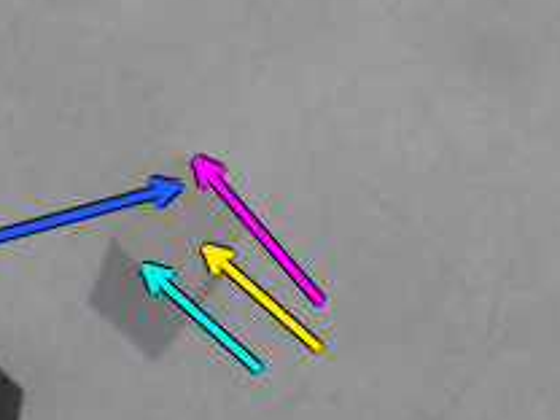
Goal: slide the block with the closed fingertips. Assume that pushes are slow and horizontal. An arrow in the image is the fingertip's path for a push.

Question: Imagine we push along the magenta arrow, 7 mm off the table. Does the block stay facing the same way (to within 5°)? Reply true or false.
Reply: false
